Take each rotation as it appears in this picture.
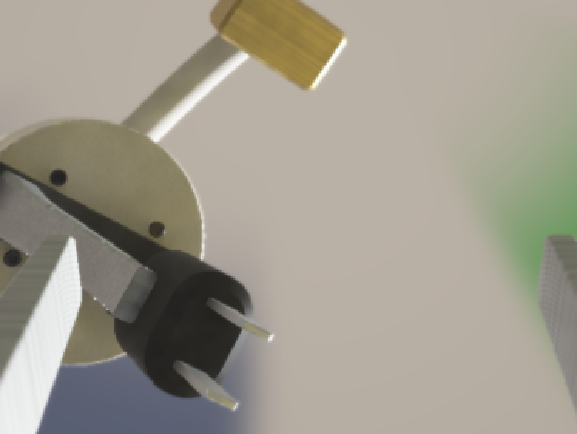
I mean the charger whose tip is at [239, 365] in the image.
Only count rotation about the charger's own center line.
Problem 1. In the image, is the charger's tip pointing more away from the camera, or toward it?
toward
